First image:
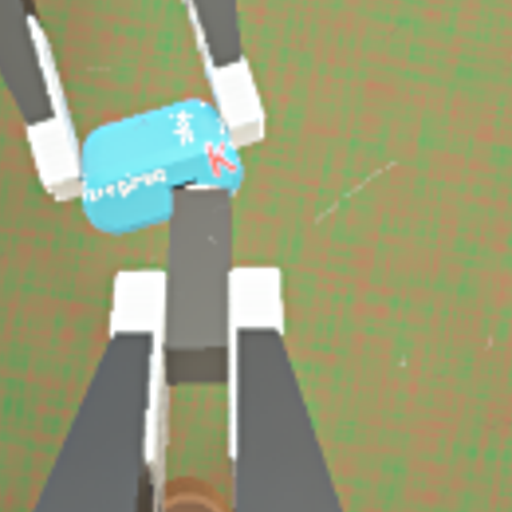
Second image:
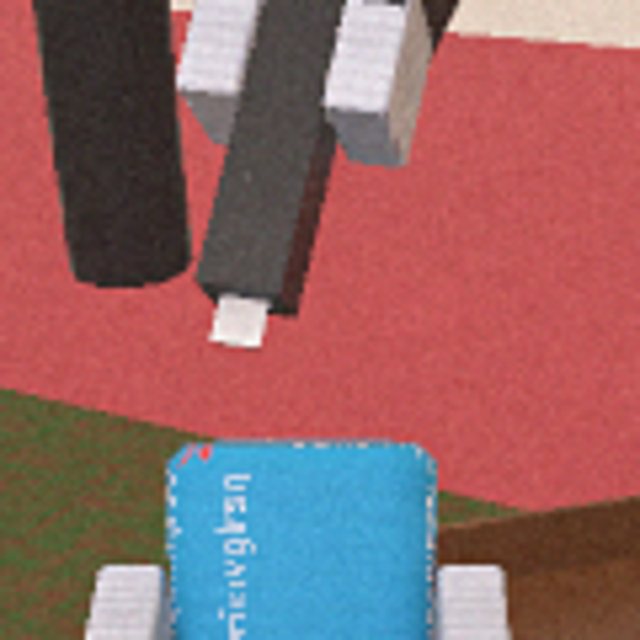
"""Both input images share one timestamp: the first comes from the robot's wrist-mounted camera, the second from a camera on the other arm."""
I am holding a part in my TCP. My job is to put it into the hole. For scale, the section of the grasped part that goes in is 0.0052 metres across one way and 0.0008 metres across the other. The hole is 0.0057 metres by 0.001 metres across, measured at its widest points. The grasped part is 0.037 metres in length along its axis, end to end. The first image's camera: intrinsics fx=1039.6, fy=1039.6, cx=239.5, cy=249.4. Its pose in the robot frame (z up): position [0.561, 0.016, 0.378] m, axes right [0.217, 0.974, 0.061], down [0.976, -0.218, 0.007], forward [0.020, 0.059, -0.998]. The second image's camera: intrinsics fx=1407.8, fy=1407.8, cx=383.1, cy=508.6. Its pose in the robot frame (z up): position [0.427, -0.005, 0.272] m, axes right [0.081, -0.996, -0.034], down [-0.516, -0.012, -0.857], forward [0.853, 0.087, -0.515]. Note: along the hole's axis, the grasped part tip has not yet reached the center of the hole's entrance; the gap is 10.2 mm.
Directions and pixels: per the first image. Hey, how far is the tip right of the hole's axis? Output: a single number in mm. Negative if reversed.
3.0
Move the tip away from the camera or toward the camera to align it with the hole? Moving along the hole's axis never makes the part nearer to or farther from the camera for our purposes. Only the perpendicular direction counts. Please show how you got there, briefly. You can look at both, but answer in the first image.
The first image: tip at (203, 187), hole at (183, 185)
The second image: tip at (235, 345), hole at (269, 444)
Let g be the gap along the axis, d the offset away from the first image's camera, and s the offset to the right in the first image
s ≈ 3.0 mm
In the first image it looks 1.0 mm out along the axis: 0.34 g + 0.94 d - 0.02 s = 1.0
In the second image it looks 9.9 mm out along the axis: 1.0 g + 0.1 d + 0.01 s = 9.9
Solving: g = 10.1 mm, d = -2.5 mm
So: away
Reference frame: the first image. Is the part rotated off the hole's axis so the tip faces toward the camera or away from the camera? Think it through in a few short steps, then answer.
Tip at (203, 187)
30 mm back along its center line: (199, 326)
If it were straight, that would be at (228, 262)
The difference has a component of 59.4 px away from the camera
At about 6.7 px/mm, that's 59.4 / 6.7 = 8.9 mm
Its tail end leans asin(8.9 / 30) = 17° that way, so its tip points toward the camera
So: toward
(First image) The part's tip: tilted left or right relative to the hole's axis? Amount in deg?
right, 12°
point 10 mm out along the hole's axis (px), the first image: (189, 206)
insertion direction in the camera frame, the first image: [-0.14, -0.39, 0.91]
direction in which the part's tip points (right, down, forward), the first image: [-0.01, -0.68, 0.73]
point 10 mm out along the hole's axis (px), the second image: (268, 346)
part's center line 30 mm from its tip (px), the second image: (301, 69)
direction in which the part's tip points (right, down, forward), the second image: [-0.21, 0.96, -0.16]
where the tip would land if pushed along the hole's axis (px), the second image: (237, 447)
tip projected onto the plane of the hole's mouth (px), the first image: (196, 166)
